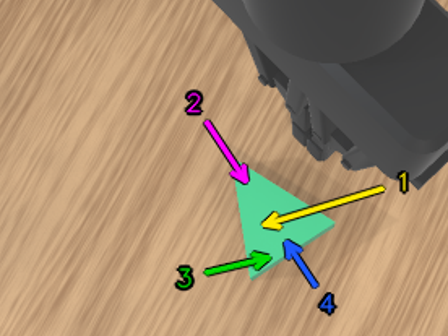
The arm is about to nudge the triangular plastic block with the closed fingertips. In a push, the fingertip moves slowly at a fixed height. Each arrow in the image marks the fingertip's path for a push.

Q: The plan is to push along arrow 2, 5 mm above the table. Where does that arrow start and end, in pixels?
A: From (207, 122) to (245, 180)

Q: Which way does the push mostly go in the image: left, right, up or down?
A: down

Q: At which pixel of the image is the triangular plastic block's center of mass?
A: (272, 221)

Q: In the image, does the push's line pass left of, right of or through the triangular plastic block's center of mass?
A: Through it

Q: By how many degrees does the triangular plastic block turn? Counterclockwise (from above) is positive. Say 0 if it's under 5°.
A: 0
